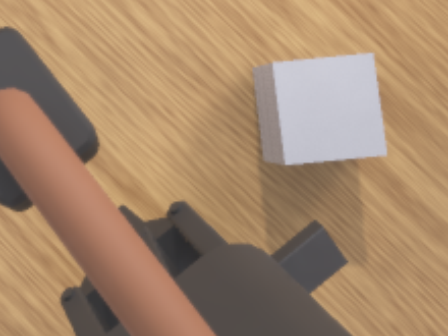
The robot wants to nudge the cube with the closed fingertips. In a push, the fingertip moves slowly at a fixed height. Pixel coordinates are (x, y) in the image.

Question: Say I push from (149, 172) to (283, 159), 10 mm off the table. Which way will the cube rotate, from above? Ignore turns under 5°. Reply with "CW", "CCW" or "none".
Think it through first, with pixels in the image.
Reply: In the image, it goes mostly right.
The center of mass is at (316, 109). Projected to the push's height, it's at (310, 109).
The push's line passes below the center of mass.
Pushing right, below the center of mass, turns it counterclockwise.
Answer: CCW
